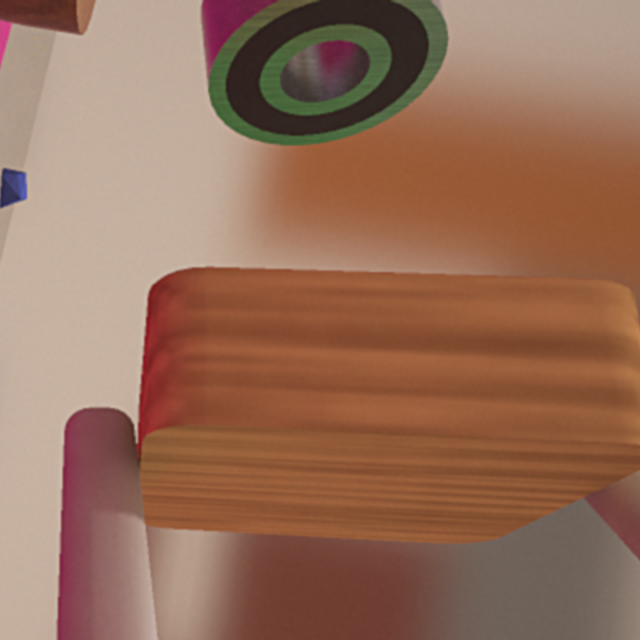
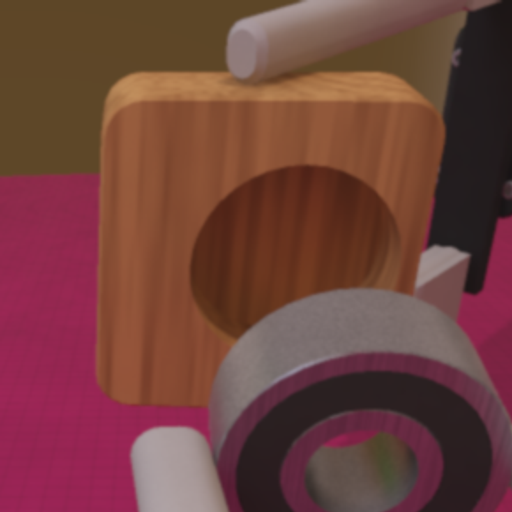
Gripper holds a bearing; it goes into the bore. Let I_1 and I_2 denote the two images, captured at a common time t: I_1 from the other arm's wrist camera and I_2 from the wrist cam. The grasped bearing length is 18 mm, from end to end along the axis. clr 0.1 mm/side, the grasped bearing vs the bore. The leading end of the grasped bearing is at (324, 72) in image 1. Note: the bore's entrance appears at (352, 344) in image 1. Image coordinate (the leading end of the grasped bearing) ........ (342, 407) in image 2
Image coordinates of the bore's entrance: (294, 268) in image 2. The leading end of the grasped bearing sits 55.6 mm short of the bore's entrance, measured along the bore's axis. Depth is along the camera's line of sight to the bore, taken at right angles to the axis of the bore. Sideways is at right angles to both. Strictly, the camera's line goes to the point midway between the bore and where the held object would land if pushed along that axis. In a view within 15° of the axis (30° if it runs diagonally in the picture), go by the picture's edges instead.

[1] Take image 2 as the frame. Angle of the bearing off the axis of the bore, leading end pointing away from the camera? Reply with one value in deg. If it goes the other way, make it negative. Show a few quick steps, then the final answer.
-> If it were straight, the bearing would be seen about 31° from end-on
It's seen about 36° from end-on
Its tail end leans 36 - 31 = 5° further from the camera, so its leading end points nearer to the camera
Final answer: -5

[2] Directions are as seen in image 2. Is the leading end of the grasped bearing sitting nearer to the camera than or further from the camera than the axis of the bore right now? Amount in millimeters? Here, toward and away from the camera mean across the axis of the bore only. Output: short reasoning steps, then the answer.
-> Image 2: leading end at (342, 407), bore at (294, 268)
Image 1: leading end at (324, 72), bore at (352, 344)
Let g be the gap along the axis, d the offset away from image 2's camera, and s the offset to the right in image 2
s ≈ -1.0 mm
In image 2 it looks 24.1 mm out along the axis: 0.39 g + 0.92 d + 0.01 s = 24.1
In image 1 it looks 51.3 mm out along the axis: 0.92 g + 0.26 d + 0.3 s = 51.3
Solving: g = 55.3 mm, d = 2.8 mm
Final answer: 2.8 mm further

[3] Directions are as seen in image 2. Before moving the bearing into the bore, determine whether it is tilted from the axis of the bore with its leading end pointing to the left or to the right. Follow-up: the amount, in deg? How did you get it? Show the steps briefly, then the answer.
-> Leading end at (342, 407)
10 mm back along its center line: (352, 443)
If it were straight, that would be at (354, 438)
The difference has a component of 3.9 px to the left
At about 6.71 px/mm, that's 3.9 / 6.71 = 0.6 mm
Its tail end leans asin(0.6 / 10) = 3° that way, so its leading end points to the right
Final answer: 3 degrees right
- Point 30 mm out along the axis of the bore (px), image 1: (344, 190)
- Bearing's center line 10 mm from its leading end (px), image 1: (317, 31)
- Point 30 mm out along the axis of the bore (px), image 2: (317, 327)
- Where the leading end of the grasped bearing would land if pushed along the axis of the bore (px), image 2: (293, 280)
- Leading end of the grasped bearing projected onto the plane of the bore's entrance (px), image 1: (336, 343)

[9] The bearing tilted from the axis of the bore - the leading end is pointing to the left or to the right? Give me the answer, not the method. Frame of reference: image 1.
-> Right
